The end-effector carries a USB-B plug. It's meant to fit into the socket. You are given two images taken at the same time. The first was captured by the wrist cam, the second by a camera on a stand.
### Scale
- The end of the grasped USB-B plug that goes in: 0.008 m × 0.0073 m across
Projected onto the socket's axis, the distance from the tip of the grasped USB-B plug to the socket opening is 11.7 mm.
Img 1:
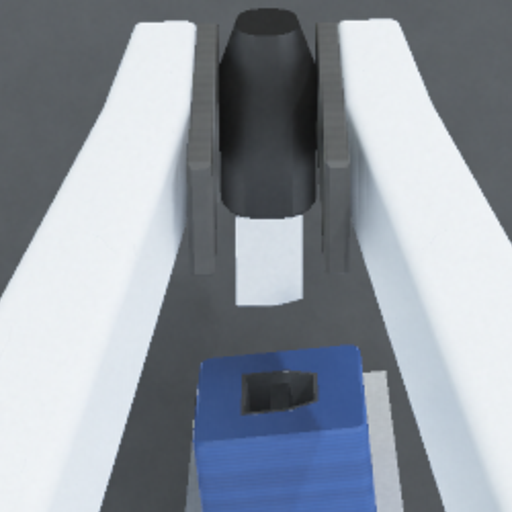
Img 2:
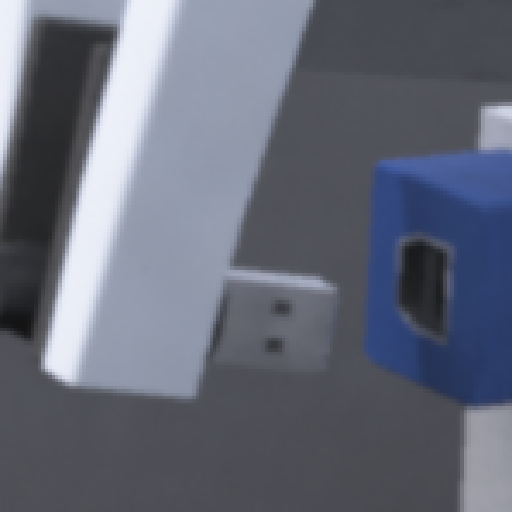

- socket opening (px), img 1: (279, 391)
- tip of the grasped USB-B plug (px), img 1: (269, 285)
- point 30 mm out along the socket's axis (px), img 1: (250, 141)
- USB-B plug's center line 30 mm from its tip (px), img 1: (267, 50)
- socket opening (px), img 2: (423, 284)
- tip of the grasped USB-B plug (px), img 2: (314, 322)
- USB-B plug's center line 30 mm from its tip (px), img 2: (24, 289)
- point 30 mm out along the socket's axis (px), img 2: (145, 317)
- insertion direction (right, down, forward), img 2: [0.90, -0.07, 0.43]
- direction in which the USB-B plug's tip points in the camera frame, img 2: [0.92, 0.13, 0.37]
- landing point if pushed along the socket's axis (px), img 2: (421, 310)
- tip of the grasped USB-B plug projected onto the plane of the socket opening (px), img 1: (280, 380)
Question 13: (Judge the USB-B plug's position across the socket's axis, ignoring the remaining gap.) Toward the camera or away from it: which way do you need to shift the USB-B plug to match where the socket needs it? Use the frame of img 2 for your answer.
Toward
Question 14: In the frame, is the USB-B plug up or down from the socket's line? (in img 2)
It's down from the line in the frame.
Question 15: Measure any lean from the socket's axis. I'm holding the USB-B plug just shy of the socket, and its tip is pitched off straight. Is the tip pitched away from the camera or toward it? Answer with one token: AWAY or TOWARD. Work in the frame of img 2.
TOWARD
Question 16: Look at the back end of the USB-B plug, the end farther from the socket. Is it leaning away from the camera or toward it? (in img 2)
Away
